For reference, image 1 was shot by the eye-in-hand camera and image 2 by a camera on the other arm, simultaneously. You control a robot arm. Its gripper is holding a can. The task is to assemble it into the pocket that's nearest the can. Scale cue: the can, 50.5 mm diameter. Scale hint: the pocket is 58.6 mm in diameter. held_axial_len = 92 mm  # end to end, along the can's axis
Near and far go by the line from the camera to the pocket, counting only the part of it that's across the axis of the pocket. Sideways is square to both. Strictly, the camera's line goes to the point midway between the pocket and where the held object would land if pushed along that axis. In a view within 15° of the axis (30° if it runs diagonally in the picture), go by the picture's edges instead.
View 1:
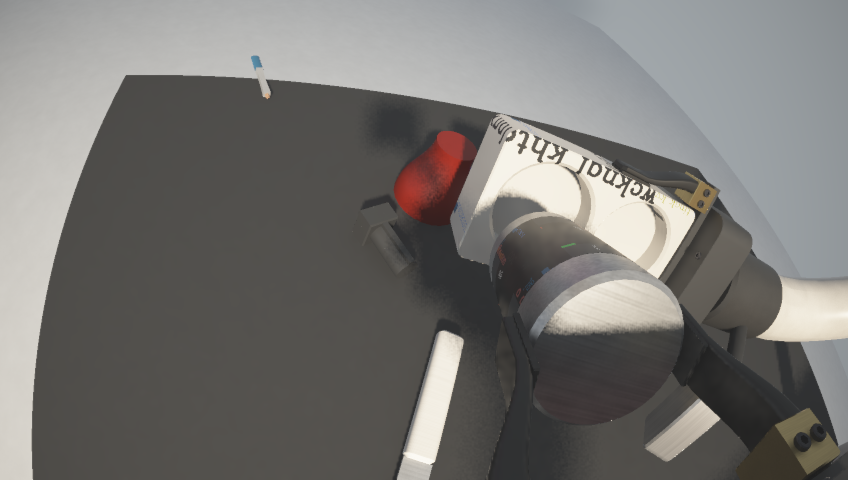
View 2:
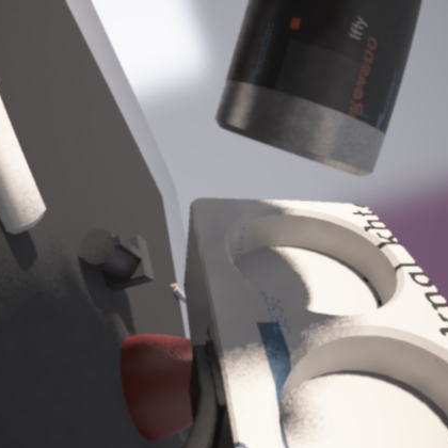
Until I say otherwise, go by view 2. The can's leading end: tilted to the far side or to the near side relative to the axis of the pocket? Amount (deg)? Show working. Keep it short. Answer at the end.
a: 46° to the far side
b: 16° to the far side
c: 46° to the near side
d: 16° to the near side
If it were straight, the can would be seen about 72° from end-on
It's seen about 88° from end-on
Its tail end leans 88 - 72 = 16° to the far side, so its leading end points to the near side
Final answer: d
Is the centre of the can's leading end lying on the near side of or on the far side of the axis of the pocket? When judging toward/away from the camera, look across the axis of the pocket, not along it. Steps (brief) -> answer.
View 2: leading end at (292, 149), pocket at (317, 252)
View 1: leading end at (539, 262), pocket at (544, 215)
Let g be the gap along the axis, d the offset away from view 2's camera, and s the offset to the right in view 2
s ≈ -14.7 mm
In view 2 it looks 28.0 mm out along the axis: 0.87 g + 0.5 d + 0.03 s = 28.0
In view 1 it looks 17.3 mm out along the axis: 0.54 g - 0.84 d - 0.1 s = 17.3
Solving: g = 31.8 mm, d = 1.6 mm
Final answer: Far side
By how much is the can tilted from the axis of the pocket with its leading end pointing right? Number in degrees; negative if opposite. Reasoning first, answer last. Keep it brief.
Leading end at (292, 149)
30 mm back along its center line: (320, 57)
If it were straight, that would be at (307, 52)
The difference has a component of 12.8 px right
At about 3.42 px/mm, that's 12.8 / 3.42 = 3.7 mm
Its tail end leans asin(3.7 / 30) = 7° that way, so its leading end points left
Final answer: -7
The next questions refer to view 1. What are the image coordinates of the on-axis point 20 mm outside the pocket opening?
(556, 233)
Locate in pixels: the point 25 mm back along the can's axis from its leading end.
(552, 279)
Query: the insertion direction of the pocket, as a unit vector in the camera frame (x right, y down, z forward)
[-0.05, -0.49, 0.87]
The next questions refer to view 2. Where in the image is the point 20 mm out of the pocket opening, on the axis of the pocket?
(331, 197)
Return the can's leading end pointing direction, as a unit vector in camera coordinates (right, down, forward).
[-0.25, 0.90, 0.36]
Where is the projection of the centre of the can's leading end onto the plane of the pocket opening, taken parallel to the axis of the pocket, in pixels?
(275, 239)
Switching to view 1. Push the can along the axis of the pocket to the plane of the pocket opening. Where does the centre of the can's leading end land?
(522, 231)
